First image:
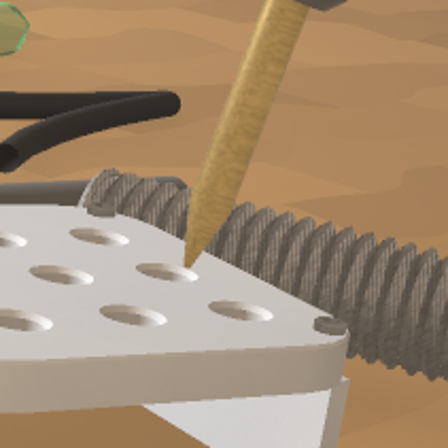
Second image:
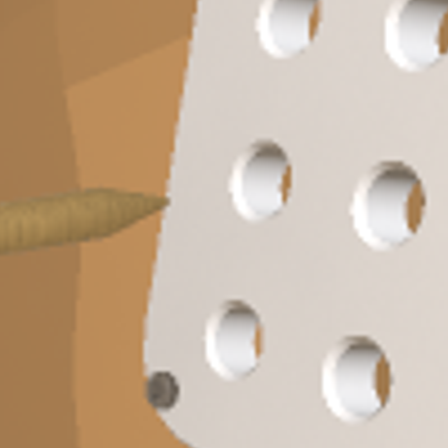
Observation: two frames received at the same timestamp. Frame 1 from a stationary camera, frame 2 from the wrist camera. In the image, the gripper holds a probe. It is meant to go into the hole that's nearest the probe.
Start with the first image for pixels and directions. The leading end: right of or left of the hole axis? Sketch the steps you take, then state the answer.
Leading end at (186, 267), hole at (133, 315)
Gap along the axis ≈ 7.6 mm
Pushed straight in, it lands at (176, 326)
Its miss has a component of 45.0 px right
Scale that way ≈ 7.92 px/mm
Offset = 45.0 / 7.92 = 5.7 mm
So: Right
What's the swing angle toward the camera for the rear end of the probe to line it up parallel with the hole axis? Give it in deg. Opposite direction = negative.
5
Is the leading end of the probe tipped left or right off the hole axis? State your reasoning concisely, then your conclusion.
Leading end at (186, 267)
30 mm back along its center line: (275, 34)
If it were straight, that would be at (226, 22)
The difference has a component of 51.3 px right
At about 8.38 px/mm, that's 51.3 / 8.38 = 6.1 mm
Its rear end leans asin(6.1 / 30) = 12° that way, so its leading end points left
So: Left
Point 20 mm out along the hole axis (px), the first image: (157, 158)
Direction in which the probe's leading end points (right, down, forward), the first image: [-0.35, 0.88, 0.32]
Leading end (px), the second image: (167, 201)
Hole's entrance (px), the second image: (260, 181)
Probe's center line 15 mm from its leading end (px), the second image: (45, 221)
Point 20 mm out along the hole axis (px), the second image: (108, 168)
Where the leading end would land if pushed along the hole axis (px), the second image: (222, 205)
